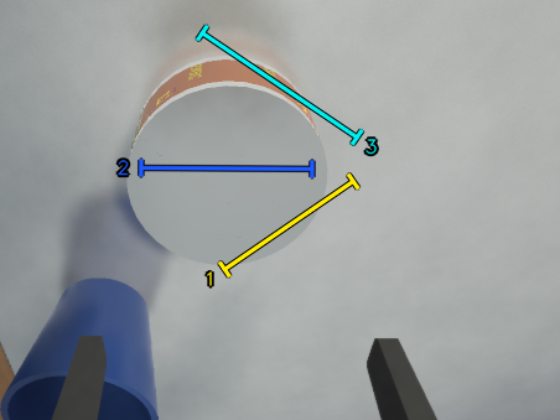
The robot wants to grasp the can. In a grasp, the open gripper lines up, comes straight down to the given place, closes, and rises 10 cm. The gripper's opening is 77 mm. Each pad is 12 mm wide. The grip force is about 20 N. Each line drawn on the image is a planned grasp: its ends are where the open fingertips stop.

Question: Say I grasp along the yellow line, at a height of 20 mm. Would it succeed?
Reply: No
